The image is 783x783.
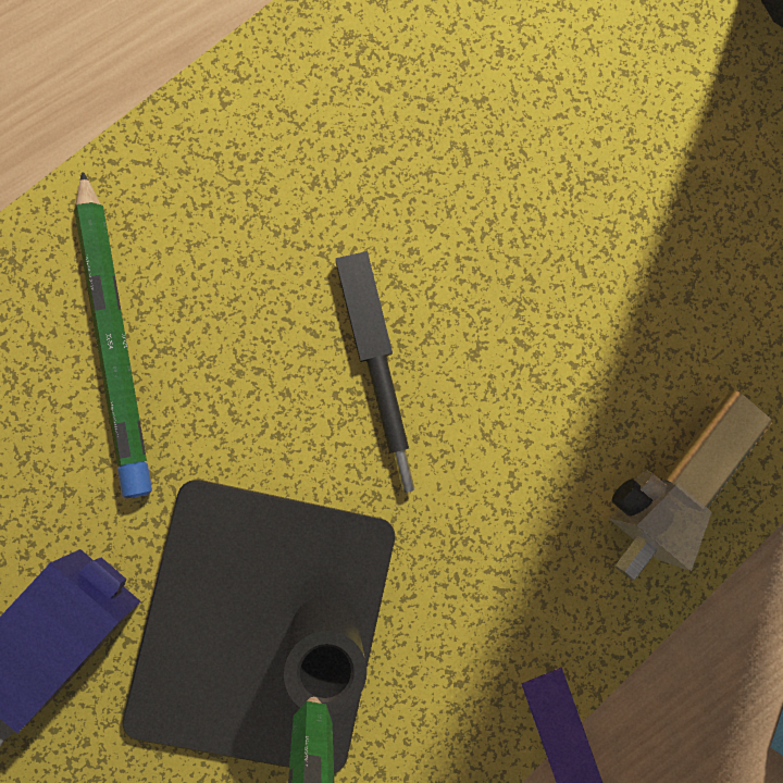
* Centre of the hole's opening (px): (325, 673)
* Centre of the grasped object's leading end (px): (313, 697)
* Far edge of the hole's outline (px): (325, 699)
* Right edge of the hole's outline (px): (351, 672)
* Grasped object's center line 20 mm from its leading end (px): (312, 734)
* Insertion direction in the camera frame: [-0.10, 0.05, 0.99]
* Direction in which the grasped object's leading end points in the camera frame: [-0.10, -0.02, 0.99]
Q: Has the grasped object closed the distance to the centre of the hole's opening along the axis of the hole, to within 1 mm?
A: No
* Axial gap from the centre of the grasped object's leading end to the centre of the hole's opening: 8.5 mm
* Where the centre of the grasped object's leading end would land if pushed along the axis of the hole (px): (313, 685)
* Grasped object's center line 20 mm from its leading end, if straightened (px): (312, 728)
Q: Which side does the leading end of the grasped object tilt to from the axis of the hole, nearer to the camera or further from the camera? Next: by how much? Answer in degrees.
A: 4° nearer
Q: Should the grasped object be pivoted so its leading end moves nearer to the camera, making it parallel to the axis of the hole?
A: No
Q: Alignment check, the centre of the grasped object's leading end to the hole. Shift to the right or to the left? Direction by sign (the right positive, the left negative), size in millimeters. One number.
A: 3.3
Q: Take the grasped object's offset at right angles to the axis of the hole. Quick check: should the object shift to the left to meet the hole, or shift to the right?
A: It should shift to the right.
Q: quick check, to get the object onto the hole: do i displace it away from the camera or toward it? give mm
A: toward the camera, 3.3 mm
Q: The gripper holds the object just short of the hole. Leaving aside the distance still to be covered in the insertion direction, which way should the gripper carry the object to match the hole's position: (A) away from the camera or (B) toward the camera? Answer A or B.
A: B
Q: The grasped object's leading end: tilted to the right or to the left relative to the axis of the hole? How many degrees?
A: 0°
